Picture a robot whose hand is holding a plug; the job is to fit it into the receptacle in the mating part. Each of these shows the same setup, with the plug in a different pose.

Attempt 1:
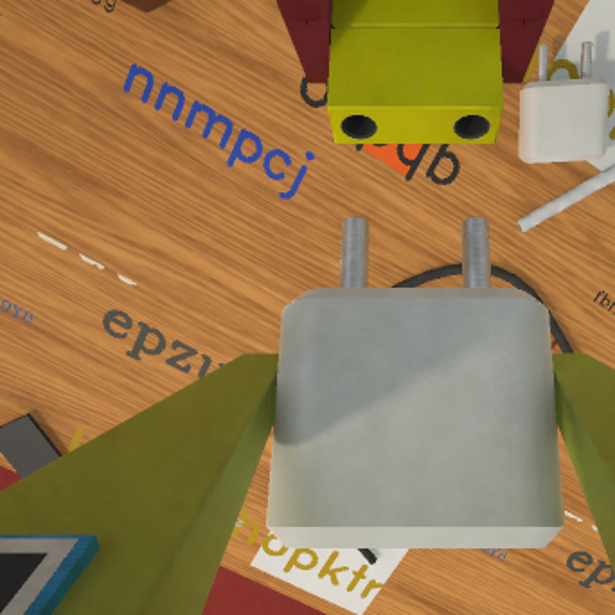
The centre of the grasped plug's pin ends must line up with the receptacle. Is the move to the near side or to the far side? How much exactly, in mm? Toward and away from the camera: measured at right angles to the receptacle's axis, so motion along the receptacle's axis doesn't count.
0.0 mm
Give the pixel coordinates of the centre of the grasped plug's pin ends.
(415, 221)
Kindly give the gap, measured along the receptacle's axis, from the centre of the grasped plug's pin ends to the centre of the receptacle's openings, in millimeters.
17.9

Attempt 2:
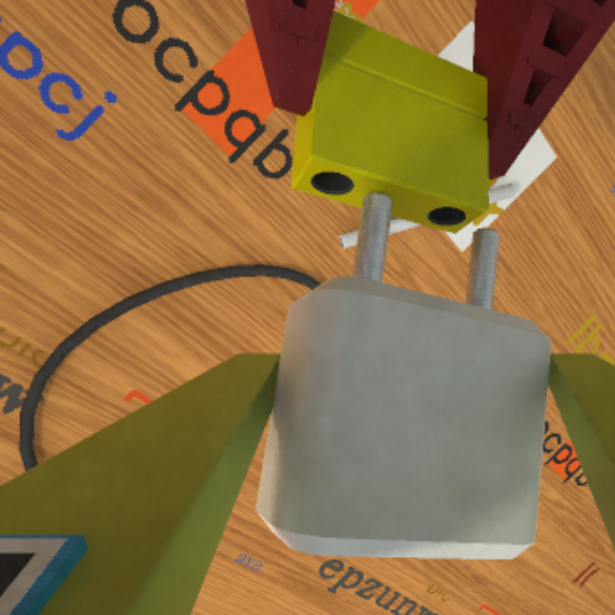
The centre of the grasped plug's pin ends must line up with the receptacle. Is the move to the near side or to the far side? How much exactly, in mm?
2.5 mm to the near side
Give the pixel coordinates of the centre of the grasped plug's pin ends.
(435, 215)
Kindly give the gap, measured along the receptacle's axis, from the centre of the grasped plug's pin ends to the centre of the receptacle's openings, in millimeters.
0.8

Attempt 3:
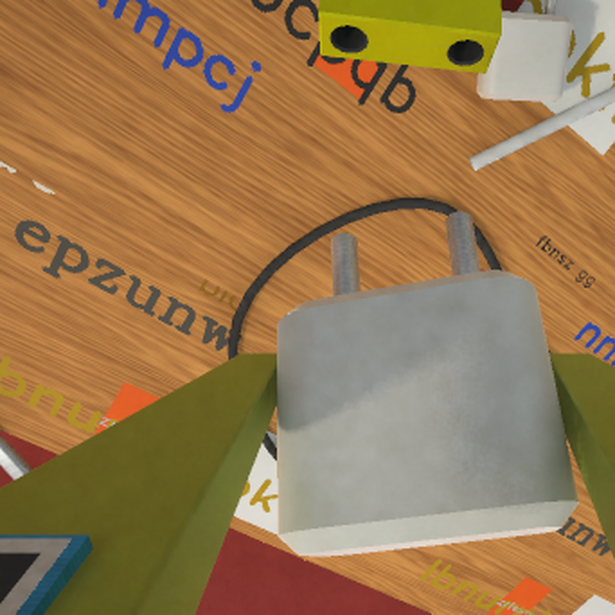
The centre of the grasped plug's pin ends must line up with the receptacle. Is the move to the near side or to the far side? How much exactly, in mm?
5.8 mm to the near side
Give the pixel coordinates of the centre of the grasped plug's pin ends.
(400, 228)
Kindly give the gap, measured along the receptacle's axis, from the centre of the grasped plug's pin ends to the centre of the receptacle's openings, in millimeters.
28.8

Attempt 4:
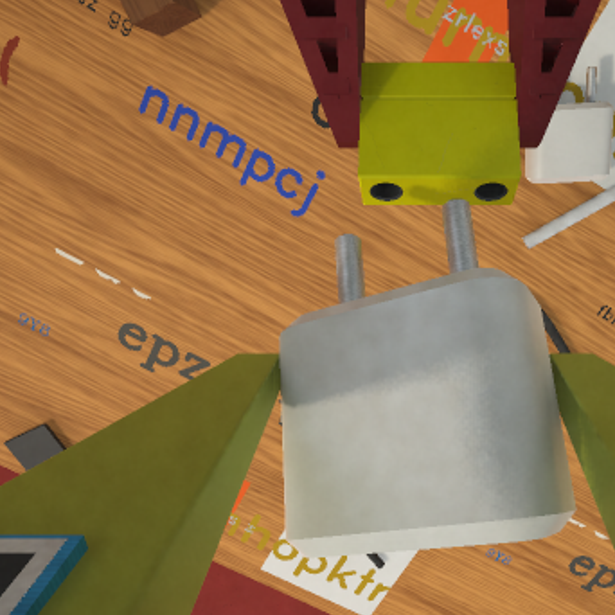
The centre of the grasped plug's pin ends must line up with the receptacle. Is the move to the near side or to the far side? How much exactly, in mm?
9.9 mm to the far side
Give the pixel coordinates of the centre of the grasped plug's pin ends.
(399, 222)
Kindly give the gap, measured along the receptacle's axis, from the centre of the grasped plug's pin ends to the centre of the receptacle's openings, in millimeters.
11.6

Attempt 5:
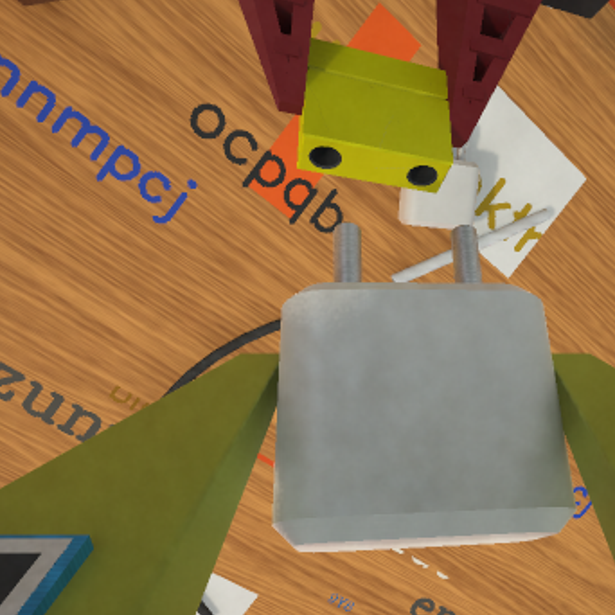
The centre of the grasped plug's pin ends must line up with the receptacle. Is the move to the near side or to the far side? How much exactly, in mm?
8.3 mm to the far side
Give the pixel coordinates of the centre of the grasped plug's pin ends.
(406, 229)
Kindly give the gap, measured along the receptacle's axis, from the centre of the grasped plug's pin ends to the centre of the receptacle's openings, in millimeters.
20.0

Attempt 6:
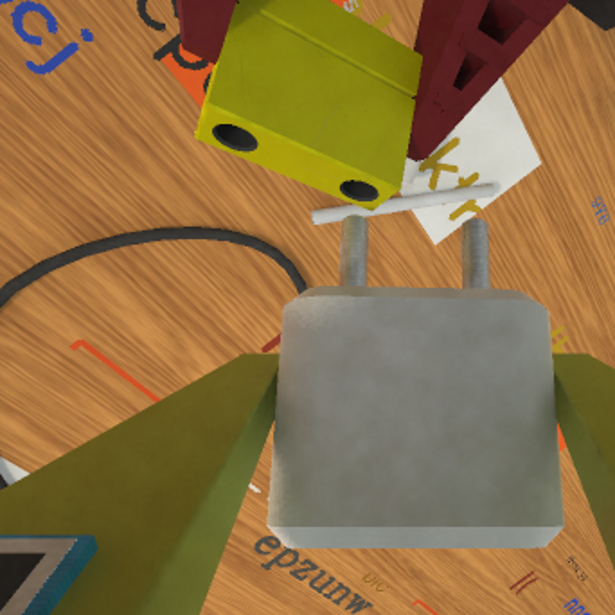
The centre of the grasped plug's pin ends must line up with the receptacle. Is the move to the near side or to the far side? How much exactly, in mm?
6.0 mm to the near side
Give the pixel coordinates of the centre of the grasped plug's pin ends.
(415, 221)
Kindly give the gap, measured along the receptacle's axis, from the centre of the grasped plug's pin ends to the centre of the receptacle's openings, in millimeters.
1.7

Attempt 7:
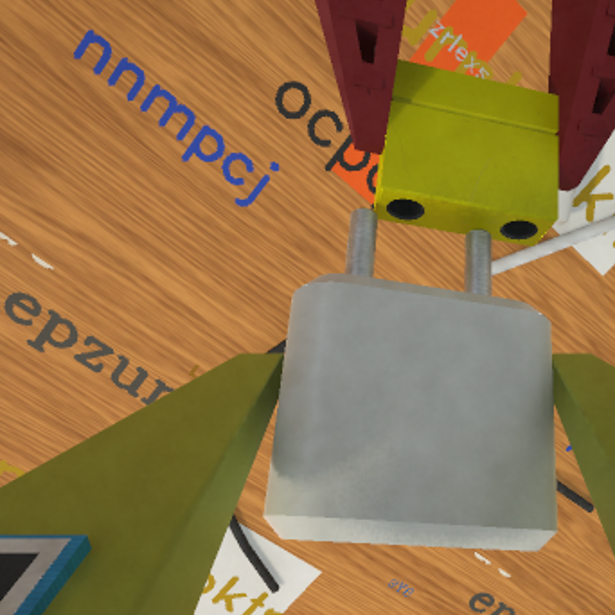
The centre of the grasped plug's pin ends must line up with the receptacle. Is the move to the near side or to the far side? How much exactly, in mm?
0.1 mm to the far side
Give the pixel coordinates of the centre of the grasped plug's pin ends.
(422, 224)
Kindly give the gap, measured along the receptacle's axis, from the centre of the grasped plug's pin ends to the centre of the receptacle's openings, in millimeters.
1.3

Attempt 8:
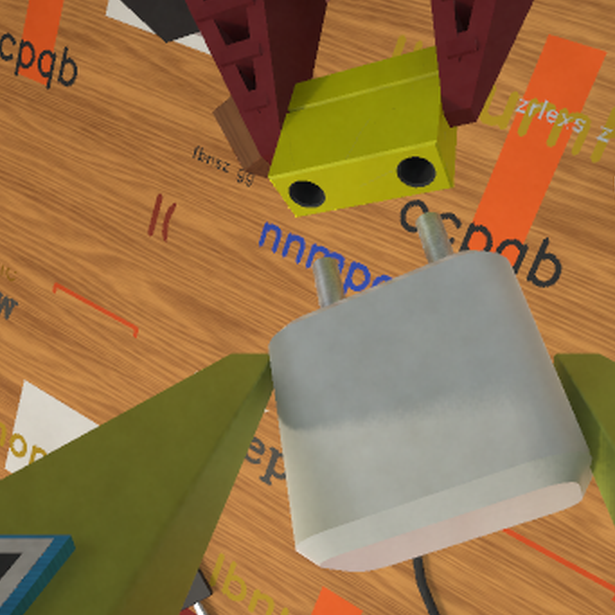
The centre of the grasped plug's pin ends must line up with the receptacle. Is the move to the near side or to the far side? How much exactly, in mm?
7.5 mm to the near side
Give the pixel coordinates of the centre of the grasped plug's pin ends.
(375, 241)
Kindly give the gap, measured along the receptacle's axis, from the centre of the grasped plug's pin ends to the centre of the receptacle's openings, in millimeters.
4.7
